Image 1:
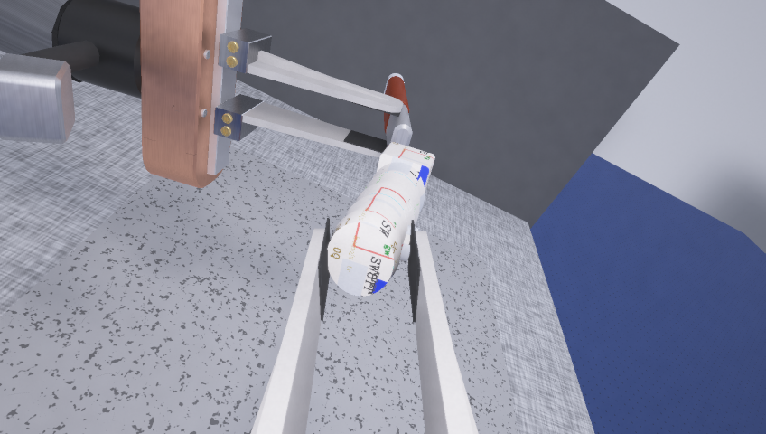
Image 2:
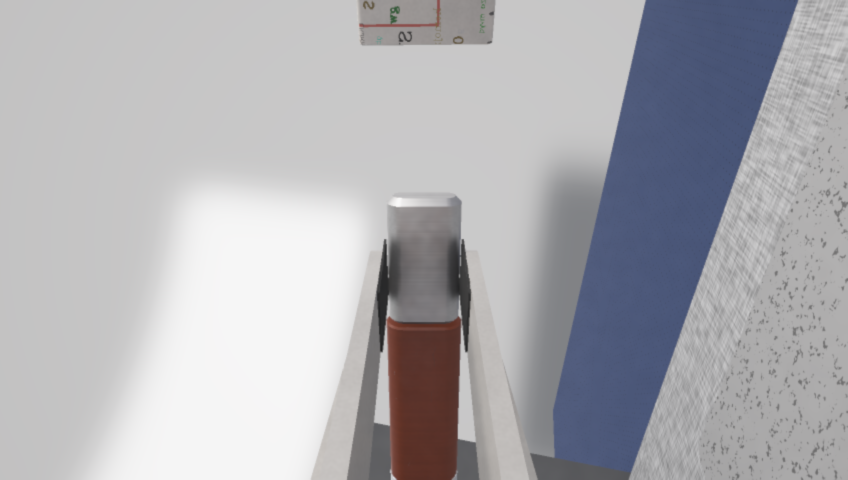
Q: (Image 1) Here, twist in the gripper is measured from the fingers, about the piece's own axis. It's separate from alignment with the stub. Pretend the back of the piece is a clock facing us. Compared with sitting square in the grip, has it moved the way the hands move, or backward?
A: It has moved the way the hands move, 11°.
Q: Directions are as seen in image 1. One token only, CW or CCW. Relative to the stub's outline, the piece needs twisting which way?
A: CW
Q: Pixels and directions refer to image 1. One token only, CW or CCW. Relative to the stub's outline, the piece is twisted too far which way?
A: CCW
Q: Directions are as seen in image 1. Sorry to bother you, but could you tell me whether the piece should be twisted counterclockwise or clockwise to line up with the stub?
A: Clockwise
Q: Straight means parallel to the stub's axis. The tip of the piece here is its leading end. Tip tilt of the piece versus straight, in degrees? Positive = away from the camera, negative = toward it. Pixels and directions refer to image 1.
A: +6°
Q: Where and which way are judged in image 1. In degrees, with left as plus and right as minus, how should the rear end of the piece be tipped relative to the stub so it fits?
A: -14°
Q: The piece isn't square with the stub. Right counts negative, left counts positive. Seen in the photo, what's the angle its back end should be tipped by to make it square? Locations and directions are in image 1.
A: -14°
